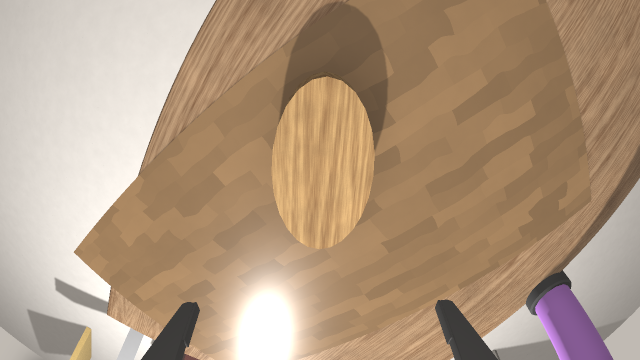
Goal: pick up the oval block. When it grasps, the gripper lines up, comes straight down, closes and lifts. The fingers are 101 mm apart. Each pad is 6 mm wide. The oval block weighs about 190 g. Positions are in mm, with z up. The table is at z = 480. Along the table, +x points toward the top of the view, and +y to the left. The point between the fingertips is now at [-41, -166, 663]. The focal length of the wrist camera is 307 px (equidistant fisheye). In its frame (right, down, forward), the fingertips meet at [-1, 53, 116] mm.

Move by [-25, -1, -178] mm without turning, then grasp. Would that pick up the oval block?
Yes

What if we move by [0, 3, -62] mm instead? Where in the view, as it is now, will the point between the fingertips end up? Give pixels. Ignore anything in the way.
[311, 222]

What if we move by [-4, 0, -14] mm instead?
[317, 293]

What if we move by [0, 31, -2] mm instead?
[242, 304]

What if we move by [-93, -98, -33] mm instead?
[450, 340]

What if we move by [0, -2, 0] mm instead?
[323, 311]

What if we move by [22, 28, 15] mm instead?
[233, 305]

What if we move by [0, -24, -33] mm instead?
[366, 255]
